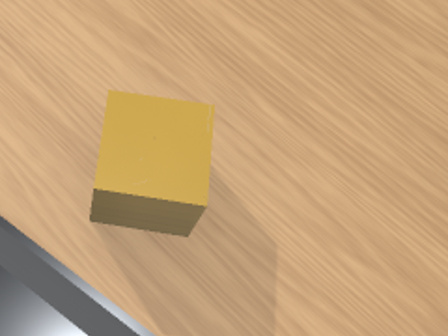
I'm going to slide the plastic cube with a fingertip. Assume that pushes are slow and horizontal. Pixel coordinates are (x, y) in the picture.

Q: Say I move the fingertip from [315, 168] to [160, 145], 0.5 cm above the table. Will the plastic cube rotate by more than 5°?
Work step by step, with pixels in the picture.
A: In the picture, it goes mostly left.
The center of mass is at [149, 165]. Projected to the push's height, it's at [145, 178].
The push's line passes above the center of mass.
Pushing left, above the center of mass, turns it counterclockwise.
Answer: Yes.
